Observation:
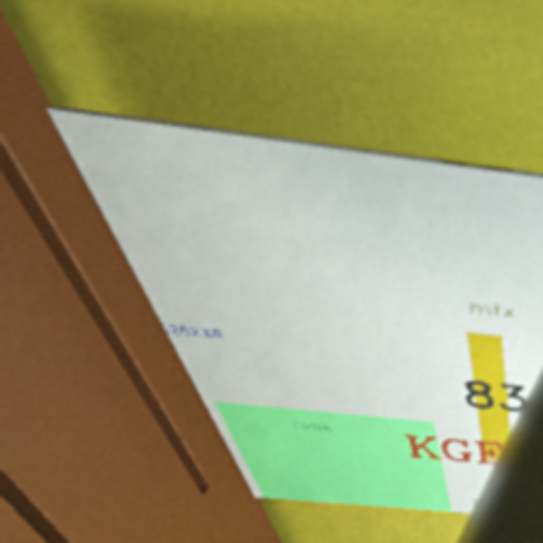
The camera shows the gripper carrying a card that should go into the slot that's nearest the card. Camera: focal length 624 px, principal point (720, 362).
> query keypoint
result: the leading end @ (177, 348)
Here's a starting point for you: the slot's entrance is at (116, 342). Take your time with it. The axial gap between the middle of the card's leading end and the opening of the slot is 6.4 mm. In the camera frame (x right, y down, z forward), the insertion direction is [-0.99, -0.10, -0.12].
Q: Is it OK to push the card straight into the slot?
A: Yes. It's lined up and straight, so guide it straight in.
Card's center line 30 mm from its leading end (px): (453, 376)
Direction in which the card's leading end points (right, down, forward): [-0.99, -0.11, -0.12]
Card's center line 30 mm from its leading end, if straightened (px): (454, 375)
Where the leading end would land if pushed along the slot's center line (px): (115, 342)
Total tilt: 0°
